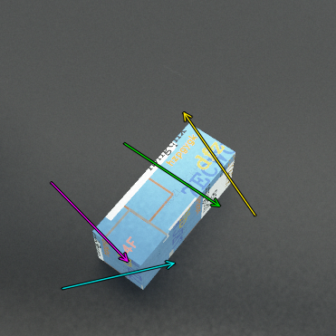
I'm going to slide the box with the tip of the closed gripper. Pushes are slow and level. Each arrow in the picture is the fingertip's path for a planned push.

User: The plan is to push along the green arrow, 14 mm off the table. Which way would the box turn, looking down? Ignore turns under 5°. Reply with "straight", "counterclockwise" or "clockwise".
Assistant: clockwise
